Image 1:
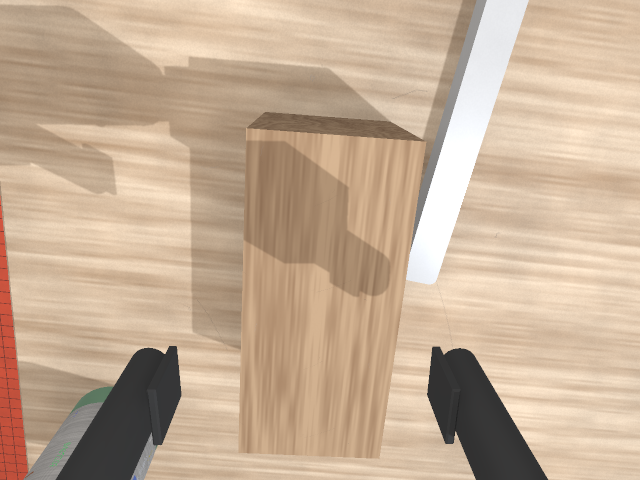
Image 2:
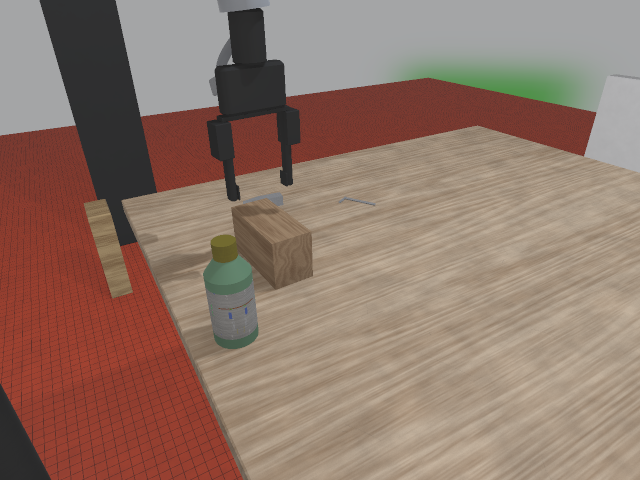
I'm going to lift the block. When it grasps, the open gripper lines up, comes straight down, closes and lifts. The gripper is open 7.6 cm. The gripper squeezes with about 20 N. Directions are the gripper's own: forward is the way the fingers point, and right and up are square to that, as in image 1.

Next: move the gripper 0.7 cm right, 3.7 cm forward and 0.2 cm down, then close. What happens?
The fingers miss it, and close on air.
